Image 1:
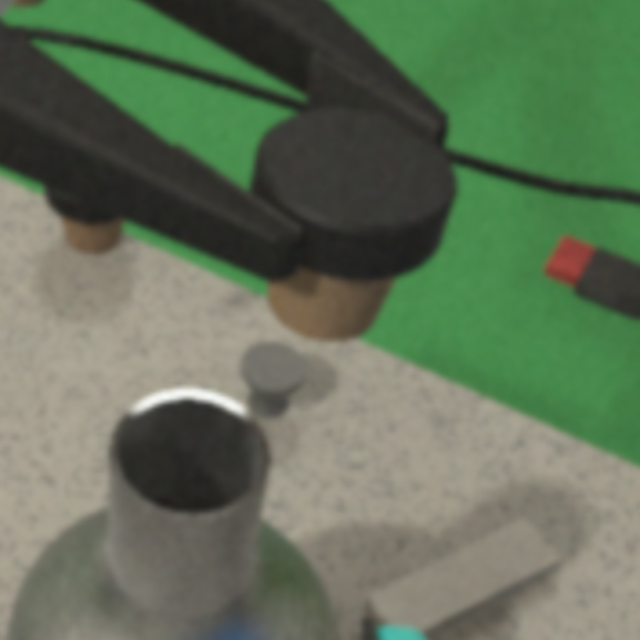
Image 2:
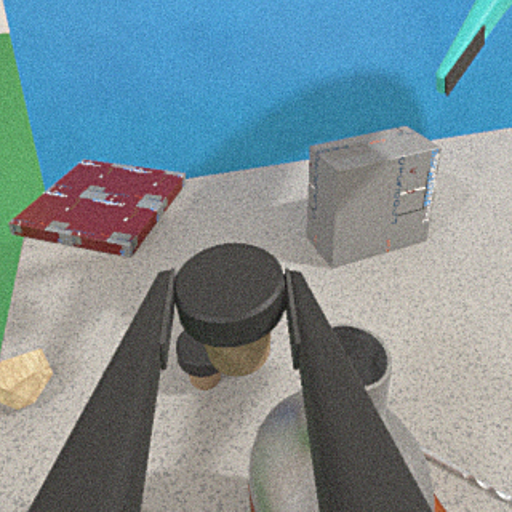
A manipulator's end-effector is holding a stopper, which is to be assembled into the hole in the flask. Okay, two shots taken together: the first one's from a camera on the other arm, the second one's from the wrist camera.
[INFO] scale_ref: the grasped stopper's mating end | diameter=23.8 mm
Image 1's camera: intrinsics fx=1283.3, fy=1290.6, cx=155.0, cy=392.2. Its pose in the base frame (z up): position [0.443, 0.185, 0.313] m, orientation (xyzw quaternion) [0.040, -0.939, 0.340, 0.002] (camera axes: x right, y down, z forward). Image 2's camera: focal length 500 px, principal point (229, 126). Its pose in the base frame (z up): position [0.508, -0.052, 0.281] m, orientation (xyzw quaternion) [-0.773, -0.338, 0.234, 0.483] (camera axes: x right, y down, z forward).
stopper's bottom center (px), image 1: (322, 303)
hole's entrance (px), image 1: (189, 453)
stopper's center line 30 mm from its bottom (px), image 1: (356, 166)
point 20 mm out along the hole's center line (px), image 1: (196, 376)
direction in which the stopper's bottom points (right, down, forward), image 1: [-0.09, 0.69, 0.72]
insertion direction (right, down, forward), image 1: [-0.03, 0.64, 0.77]
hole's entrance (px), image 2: (349, 354)
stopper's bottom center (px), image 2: (239, 349)
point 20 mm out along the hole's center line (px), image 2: (353, 309)
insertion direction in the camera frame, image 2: [0.04, 0.91, 0.42]
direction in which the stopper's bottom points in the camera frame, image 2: [0.12, 0.90, 0.42]
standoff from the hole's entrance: 7.7 mm
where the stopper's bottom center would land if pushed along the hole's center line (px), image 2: (240, 366)
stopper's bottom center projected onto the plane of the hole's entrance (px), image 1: (317, 332)
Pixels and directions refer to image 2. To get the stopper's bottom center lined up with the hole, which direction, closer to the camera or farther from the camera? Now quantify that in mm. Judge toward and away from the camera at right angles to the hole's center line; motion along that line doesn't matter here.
farther, 8.6 mm
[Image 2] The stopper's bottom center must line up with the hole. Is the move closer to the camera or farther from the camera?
farther
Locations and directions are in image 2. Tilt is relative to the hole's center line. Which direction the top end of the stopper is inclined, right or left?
It is inclined to the left.
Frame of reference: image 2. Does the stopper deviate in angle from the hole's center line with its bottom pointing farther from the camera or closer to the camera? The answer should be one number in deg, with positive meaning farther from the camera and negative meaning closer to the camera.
1
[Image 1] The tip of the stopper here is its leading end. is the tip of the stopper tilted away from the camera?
no
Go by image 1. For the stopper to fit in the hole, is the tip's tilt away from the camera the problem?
No
